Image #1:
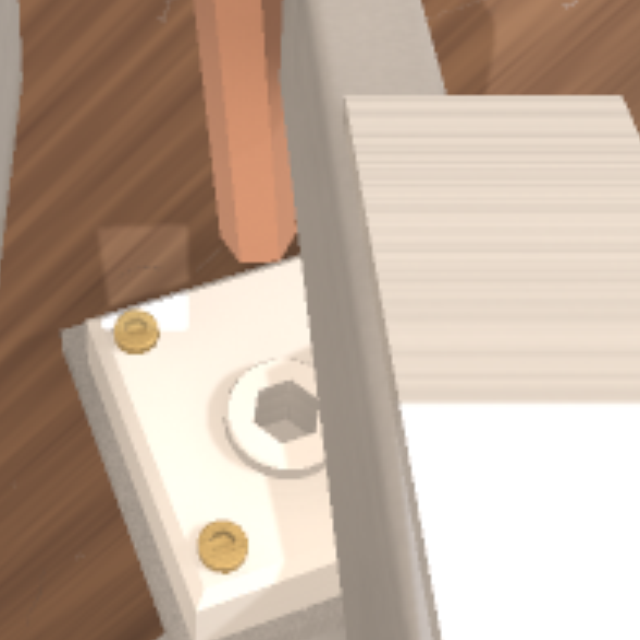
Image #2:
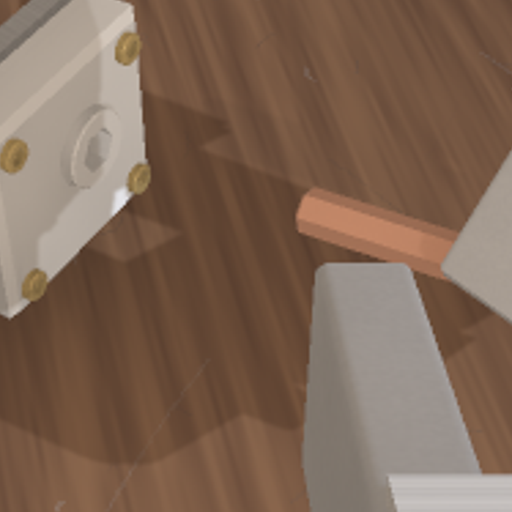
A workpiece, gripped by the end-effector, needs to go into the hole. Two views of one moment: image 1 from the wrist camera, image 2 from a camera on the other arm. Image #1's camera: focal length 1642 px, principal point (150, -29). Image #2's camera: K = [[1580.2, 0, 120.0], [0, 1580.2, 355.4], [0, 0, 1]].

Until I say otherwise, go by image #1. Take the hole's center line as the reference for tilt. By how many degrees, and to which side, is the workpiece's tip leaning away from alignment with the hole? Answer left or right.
5 degrees, right
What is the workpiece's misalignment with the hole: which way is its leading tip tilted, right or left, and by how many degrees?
Right, 5 degrees
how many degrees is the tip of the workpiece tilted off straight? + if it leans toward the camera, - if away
-2°
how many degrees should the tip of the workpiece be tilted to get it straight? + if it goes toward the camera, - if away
+2°
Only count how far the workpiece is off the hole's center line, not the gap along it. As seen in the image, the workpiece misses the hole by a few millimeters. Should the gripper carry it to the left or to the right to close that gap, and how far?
To the right, 5.3 mm
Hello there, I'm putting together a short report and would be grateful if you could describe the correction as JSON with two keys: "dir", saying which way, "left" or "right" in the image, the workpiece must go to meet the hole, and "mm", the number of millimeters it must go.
{"dir": "right", "mm": 5.3}
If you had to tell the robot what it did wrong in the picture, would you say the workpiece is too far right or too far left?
I'd say it's too far left.
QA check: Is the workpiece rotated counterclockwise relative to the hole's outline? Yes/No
No
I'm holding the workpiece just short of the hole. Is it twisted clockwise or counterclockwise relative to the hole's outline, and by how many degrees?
Clockwise, 20 degrees.
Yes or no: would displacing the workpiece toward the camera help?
No
